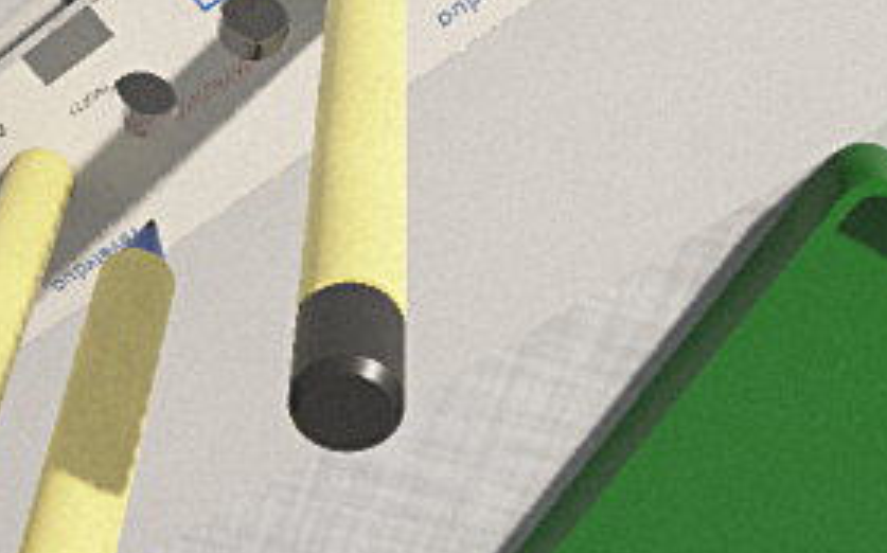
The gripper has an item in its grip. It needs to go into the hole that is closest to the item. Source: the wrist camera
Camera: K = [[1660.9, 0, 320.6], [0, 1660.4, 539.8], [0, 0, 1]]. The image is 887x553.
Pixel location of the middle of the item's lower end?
(152, 222)

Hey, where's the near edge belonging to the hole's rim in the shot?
(151, 73)

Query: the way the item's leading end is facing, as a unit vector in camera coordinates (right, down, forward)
[0.07, -0.70, 0.71]

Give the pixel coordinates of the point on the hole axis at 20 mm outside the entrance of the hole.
(123, 172)

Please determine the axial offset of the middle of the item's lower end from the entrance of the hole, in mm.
29 mm

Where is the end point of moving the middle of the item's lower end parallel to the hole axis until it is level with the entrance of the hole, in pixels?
(177, 119)

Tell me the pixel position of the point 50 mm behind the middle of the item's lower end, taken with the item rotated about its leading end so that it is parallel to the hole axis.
(92, 463)

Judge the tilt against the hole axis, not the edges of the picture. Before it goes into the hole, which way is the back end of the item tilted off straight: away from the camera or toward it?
The back end is tilted 6° away from the camera.

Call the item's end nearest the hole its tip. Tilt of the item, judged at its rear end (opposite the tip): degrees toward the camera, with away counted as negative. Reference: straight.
-6°

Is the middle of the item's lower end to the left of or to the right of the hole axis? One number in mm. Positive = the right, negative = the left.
5
